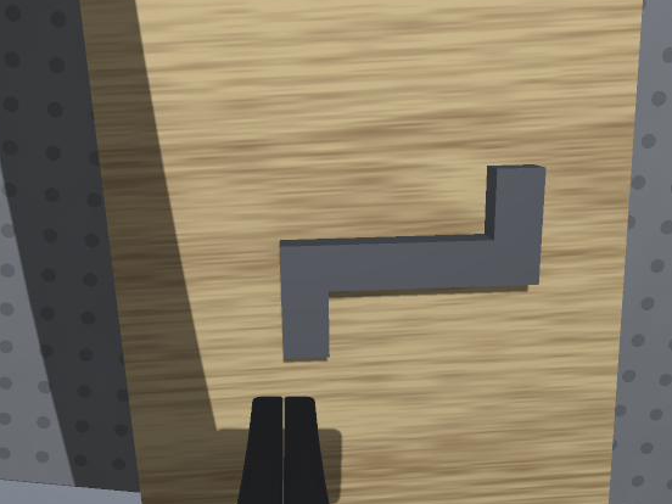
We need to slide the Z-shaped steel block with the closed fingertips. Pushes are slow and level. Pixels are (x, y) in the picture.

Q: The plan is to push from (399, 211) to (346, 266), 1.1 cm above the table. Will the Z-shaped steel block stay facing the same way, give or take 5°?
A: No.
